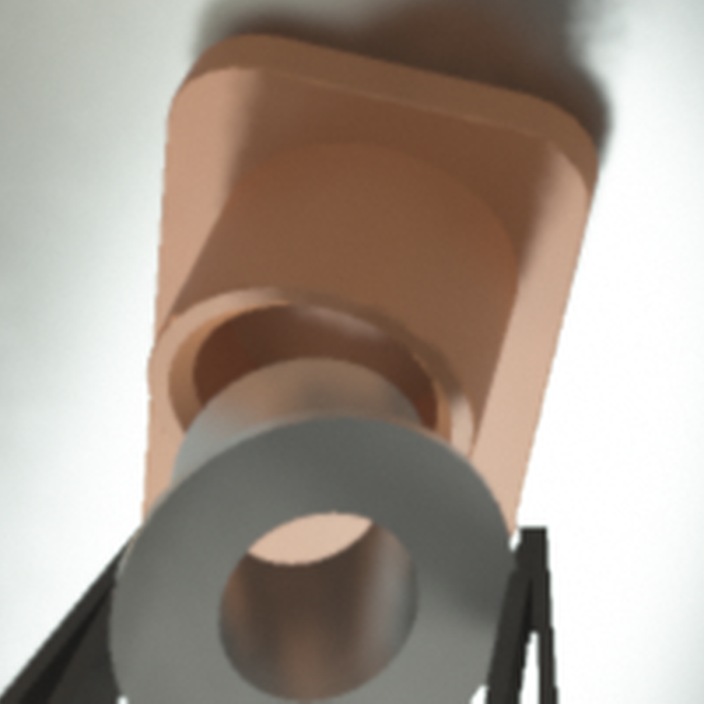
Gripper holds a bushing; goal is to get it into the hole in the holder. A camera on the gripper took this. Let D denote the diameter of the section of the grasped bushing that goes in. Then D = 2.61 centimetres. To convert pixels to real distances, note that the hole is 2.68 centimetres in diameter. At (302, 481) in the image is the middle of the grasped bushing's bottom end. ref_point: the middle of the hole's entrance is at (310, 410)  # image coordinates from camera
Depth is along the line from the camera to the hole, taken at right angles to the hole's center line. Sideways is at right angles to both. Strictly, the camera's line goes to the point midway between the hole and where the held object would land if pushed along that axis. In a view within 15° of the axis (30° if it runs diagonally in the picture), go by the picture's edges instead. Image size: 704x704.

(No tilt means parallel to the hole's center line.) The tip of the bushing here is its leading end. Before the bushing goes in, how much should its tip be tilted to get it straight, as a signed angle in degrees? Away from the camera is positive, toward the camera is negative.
-30°
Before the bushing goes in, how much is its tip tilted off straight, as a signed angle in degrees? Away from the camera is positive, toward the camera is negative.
+30°
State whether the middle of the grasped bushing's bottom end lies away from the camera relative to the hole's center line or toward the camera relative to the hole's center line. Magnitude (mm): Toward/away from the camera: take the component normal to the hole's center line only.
0 mm
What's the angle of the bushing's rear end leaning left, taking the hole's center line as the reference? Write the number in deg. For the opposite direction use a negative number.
-12
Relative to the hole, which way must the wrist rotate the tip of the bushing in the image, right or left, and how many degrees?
Right, 12 degrees
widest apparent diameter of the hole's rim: 253 px
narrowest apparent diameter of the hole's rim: 170 px
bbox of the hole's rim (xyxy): [186, 318, 433, 496]
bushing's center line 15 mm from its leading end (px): (312, 551)
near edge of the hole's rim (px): (341, 327)
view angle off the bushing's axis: 25°
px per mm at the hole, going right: 9.5
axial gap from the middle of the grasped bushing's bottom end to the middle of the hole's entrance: 8 mm
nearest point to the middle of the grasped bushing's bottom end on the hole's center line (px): (285, 473)
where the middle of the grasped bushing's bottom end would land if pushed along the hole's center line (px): (326, 418)
